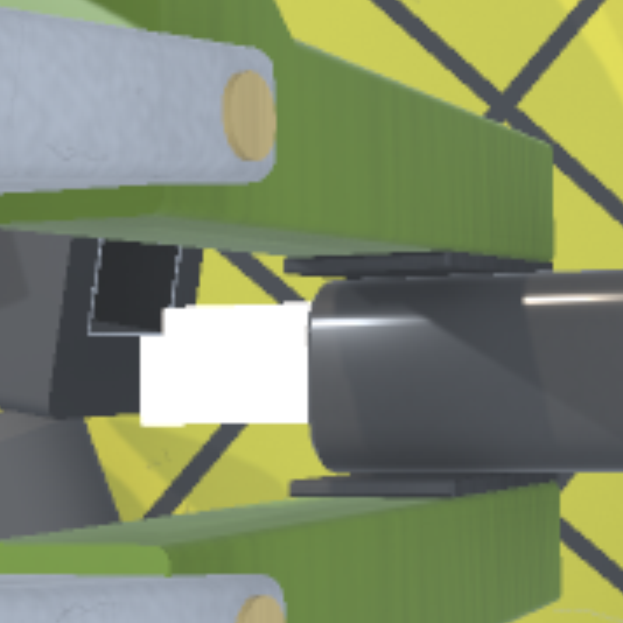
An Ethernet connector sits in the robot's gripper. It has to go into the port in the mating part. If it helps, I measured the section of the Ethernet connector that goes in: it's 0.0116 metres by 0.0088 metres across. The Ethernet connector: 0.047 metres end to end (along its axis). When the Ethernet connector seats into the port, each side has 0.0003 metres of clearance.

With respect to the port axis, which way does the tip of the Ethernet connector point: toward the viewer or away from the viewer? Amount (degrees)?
away, 5 degrees
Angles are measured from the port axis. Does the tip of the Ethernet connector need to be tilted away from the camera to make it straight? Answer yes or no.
no
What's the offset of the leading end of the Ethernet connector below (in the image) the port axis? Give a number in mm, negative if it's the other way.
6
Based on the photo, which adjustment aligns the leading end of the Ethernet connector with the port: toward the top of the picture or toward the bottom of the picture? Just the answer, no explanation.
up
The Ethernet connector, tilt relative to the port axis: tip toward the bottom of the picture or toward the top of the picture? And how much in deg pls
down, 10 degrees
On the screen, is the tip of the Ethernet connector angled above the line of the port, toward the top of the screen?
No
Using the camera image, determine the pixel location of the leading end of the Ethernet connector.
[180, 379]
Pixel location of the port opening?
[135, 287]
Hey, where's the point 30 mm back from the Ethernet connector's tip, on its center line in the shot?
[540, 372]
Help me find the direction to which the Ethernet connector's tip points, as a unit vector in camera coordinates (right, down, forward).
[-0.94, 0.02, 0.35]
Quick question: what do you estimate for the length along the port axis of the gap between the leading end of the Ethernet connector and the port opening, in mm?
5 mm
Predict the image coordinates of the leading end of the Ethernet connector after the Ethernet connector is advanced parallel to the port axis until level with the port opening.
[119, 368]
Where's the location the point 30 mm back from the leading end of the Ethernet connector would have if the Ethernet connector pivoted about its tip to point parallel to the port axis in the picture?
[546, 446]
